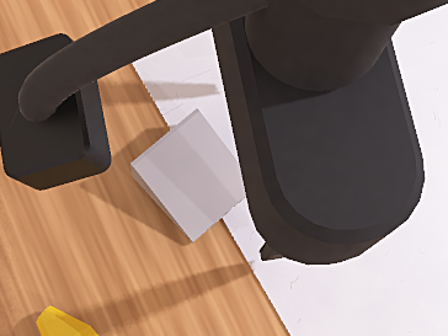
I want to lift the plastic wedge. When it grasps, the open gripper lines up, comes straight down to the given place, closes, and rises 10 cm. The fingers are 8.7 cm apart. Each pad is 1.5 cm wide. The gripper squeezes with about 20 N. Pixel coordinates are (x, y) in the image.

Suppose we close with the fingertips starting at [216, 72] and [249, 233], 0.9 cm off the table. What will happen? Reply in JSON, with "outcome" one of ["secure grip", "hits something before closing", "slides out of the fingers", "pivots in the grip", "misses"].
{"outcome": "slides out of the fingers"}
